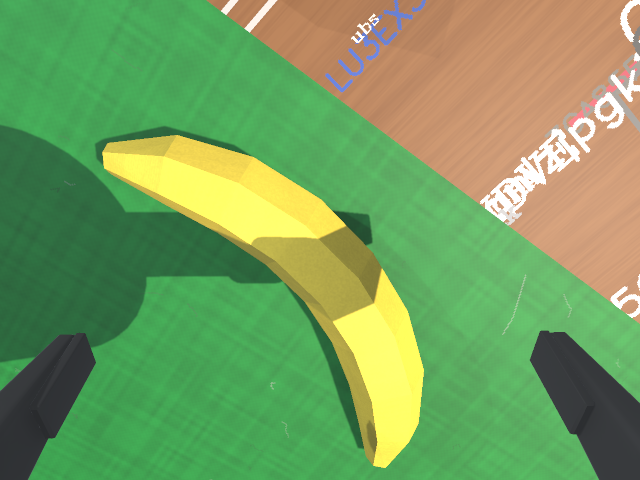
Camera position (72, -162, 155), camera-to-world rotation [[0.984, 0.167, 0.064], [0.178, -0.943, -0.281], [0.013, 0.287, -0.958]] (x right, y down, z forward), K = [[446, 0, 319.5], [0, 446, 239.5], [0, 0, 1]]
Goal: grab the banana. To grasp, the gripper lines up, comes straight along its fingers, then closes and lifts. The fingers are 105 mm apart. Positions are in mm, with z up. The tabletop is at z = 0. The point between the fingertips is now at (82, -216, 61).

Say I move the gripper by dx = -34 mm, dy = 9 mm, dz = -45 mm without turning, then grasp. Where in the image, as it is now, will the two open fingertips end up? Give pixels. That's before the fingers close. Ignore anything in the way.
(52, 233) and (378, 232)

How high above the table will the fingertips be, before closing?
16 mm

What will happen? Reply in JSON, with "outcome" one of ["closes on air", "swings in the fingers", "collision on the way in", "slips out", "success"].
{"outcome": "slips out"}
